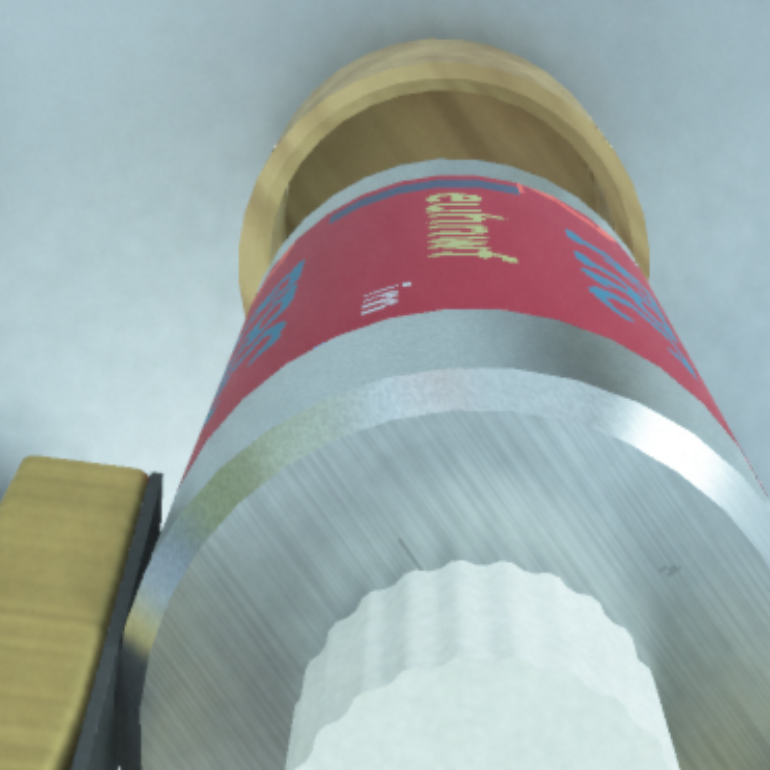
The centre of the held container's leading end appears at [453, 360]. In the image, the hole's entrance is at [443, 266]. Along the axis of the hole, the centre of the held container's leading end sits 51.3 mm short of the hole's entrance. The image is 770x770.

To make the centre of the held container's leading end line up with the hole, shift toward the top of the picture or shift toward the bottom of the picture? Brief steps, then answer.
Leading end at [453, 360], hole at [443, 266]
Gap along the axis ≈ 51.3 mm
Pushed straight in, it lands at [445, 252]
Its miss has a component of 14.3 px toward the top of the picture
Scale that way ≈ 6.87 px/mm
Offset = 14.3 / 6.87 = 2.1 mm
So: down
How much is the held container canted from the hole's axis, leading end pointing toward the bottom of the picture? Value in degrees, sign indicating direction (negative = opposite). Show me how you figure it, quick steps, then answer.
Leading end at [453, 360]
50 mm back along its center line: [465, 552]
If it were straight, that would be at [466, 551]
The difference has a component of 0.9 px toward the bottom of the picture
At about 12.17 px/mm, that's 0.9 / 12.17 = 0.1 mm
Its back end leans asin(0.1 / 50) = 0° that way
So: 0
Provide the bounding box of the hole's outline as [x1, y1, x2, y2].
[268, 92, 619, 437]
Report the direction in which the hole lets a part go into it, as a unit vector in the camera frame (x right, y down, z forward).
[0.01, -0.10, 0.99]
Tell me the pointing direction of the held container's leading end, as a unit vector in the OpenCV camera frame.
[0.01, -0.10, 0.99]
